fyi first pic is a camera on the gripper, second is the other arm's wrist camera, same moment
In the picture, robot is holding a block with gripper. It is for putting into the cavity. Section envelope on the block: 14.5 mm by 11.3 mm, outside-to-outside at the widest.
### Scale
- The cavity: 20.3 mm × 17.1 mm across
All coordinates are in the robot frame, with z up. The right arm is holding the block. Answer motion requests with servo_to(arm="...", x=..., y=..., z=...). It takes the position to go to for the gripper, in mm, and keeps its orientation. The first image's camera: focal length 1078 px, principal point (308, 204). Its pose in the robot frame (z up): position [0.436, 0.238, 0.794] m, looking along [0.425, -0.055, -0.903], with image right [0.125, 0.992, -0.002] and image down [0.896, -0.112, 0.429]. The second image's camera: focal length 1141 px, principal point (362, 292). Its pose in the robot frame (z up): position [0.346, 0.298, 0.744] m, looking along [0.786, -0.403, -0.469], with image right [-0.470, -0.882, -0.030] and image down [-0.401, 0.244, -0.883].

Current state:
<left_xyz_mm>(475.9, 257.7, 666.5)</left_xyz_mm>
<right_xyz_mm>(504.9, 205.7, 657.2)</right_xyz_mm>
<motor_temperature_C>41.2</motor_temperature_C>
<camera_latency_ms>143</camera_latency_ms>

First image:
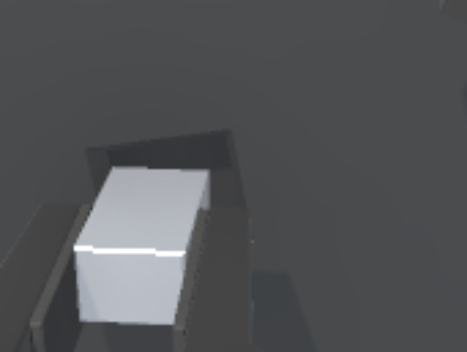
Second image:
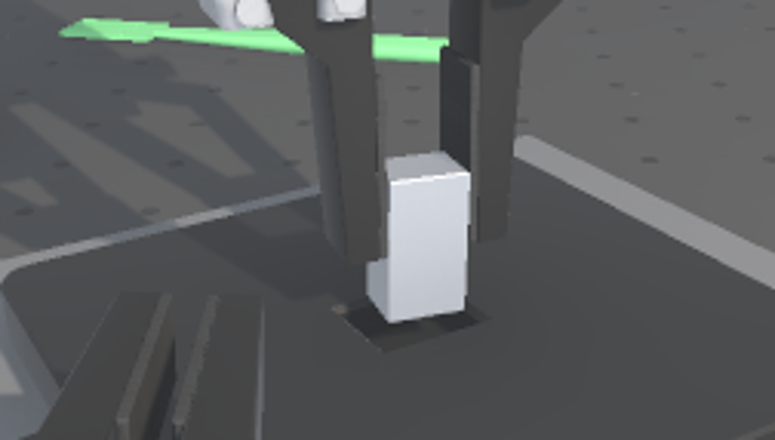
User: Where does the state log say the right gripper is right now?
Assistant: (504.9, 205.7, 657.2)

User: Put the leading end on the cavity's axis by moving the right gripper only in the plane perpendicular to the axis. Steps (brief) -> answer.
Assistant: Now at (504.9, 205.7, 657.2)
Move by (0.1, 1.1, 0.0)
x: 504.9 + 0.1 = 505.0
y: 205.7 + 1.1 = 206.8
z: 657.2 + 0.0 = 657.2
Answer: servo_to(arm="right", x=505.0, y=206.8, z=657.2)

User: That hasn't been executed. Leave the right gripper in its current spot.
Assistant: servo_to(arm="right", x=504.9, y=205.7, z=657.2)
